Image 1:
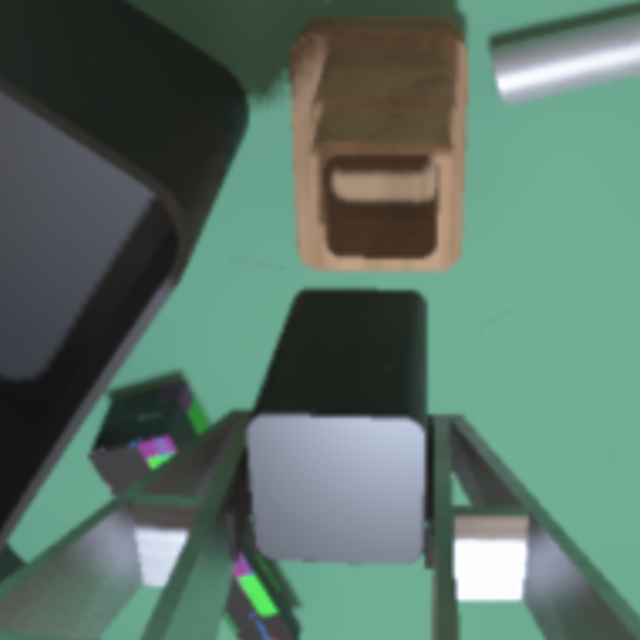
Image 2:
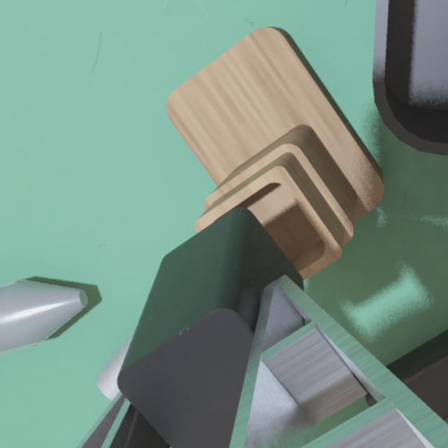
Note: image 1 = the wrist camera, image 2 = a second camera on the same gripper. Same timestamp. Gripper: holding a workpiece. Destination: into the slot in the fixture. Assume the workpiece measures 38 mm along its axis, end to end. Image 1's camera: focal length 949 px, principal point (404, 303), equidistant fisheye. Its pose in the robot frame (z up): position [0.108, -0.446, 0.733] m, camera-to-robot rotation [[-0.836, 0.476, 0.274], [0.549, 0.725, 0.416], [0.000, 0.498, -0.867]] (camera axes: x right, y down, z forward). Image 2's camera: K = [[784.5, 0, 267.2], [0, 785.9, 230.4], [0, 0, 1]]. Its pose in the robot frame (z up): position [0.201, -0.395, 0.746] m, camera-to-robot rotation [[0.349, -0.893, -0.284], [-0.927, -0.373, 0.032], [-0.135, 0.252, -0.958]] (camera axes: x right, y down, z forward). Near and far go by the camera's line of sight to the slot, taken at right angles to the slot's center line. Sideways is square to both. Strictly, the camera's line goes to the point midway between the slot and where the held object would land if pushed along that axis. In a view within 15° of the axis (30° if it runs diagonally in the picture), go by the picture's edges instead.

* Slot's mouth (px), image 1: (381, 207)
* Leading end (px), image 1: (360, 350)
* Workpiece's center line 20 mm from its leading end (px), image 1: (349, 416)
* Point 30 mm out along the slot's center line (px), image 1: (377, 290)
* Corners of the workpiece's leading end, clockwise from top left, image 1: (292, 286), (428, 289), (425, 411), (296, 407)
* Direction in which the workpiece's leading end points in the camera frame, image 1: [0.02, -0.36, 0.93]
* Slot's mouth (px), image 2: (267, 239)
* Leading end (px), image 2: (232, 273)
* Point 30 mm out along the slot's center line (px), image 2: (245, 281)
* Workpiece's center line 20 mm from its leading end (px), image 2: (223, 328)
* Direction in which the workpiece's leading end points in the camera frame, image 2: [0.02, -0.36, 0.93]
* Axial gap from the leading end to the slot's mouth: 40.2 mm
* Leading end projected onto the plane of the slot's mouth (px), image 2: (264, 218)
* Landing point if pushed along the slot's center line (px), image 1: (369, 229)
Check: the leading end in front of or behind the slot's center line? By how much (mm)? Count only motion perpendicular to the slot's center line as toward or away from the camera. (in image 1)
Behind, 4.3 mm
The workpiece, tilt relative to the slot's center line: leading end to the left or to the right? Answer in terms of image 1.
Right
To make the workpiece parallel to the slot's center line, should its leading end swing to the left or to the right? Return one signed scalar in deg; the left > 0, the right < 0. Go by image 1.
+2
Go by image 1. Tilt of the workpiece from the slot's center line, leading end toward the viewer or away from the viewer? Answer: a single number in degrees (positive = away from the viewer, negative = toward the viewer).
+9
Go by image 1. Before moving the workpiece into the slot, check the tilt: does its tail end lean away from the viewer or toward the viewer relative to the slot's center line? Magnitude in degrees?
Toward, 9°
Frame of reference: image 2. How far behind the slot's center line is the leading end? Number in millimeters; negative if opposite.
-3.9
